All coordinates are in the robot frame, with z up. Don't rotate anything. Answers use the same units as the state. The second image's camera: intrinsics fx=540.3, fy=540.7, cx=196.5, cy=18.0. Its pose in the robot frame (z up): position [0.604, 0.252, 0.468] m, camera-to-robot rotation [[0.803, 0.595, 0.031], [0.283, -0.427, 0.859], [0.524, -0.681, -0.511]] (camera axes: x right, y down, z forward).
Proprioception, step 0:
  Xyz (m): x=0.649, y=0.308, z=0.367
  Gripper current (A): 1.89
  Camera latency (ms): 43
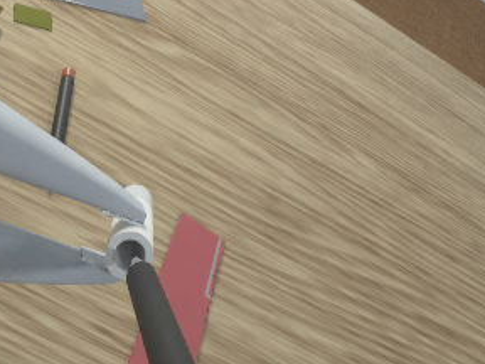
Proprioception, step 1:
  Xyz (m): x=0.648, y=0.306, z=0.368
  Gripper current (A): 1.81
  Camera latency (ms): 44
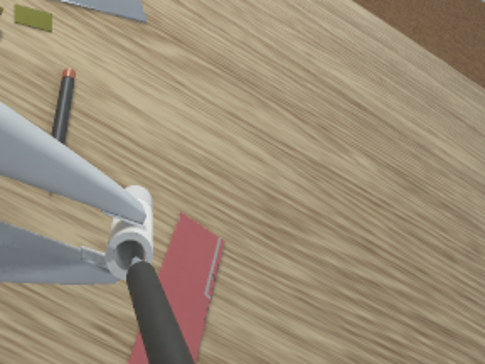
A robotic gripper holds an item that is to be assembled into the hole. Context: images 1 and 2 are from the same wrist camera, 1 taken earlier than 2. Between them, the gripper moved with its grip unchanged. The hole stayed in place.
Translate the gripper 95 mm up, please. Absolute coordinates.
x=0.648, y=0.306, z=0.463
